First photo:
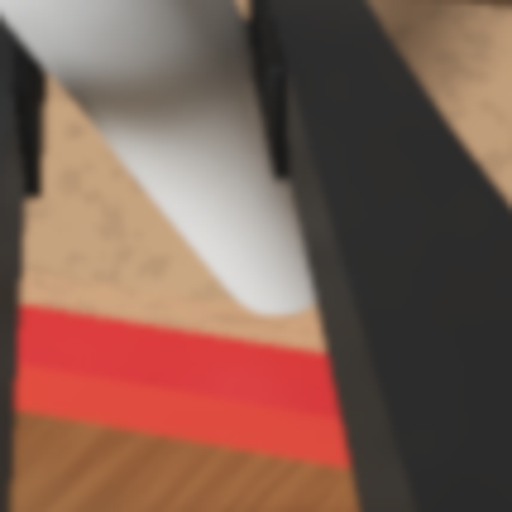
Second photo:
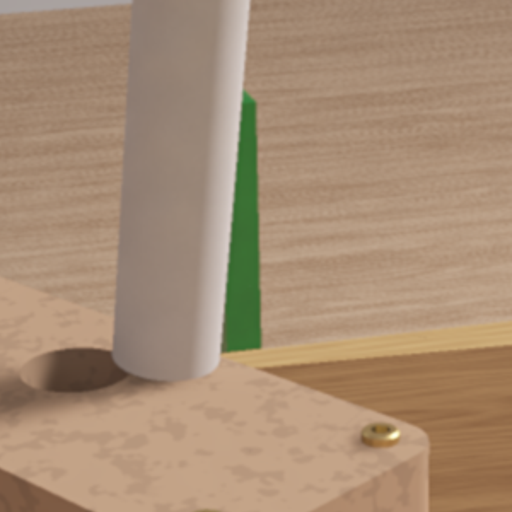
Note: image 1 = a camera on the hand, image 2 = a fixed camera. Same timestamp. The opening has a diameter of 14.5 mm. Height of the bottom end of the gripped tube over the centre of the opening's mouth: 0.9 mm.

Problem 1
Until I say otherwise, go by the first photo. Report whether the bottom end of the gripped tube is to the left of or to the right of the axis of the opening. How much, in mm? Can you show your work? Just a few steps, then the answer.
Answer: Tip at (277, 253), opening at (350, 187)
Gap along the axis ≈ 0.9 mm
Pushed straight in, it lands at (277, 255)
Its miss has a component of 77.4 px to the left
Scale that way ≈ 8.83 px/mm
Offset = 77.4 / 8.83 = 8.8 mm
Answer: 8.8 mm left

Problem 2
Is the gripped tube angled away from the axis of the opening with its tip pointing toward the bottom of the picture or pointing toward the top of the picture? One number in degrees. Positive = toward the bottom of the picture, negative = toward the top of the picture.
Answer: 0

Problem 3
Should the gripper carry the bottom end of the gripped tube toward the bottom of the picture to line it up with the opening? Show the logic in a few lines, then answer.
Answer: Tip at (277, 253), opening at (350, 187)
Gap along the axis ≈ 0.9 mm
Pushed straight in, it lands at (277, 255)
Its miss has a component of 65.2 px toward the bottom of the picture
Scale that way ≈ 8.62 px/mm
Offset = 65.2 / 8.62 = 7.6 mm
Answer: no

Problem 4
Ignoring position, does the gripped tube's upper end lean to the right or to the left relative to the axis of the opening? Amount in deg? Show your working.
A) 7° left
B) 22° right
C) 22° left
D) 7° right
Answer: Tip at (277, 253)
50 mm back along its center line: (200, 126)
If it were straight, that would be at (272, 117)
The difference has a component of 72.9 px to the left
At about 12.04 px/mm, that's 72.9 / 12.04 = 6.1 mm
Its upper end leans asin(6.1 / 50) = 7° that way, so its tip points to the right
Answer: A
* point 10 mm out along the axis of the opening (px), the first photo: (353, 163)
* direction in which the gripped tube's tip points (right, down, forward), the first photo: [0.26, 0.35, 0.90]
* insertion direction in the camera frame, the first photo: [0.14, 0.36, 0.92]
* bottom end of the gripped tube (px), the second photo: (165, 356)
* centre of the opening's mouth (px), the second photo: (75, 369)
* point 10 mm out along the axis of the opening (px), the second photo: (71, 296)
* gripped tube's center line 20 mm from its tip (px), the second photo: (175, 212)
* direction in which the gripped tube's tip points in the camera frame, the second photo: [-0.06, 0.91, 0.42]
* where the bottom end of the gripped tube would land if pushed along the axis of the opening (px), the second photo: (165, 362)

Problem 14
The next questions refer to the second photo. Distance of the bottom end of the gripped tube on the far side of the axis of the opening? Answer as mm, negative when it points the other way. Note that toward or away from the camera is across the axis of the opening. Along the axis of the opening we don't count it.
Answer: 0.6
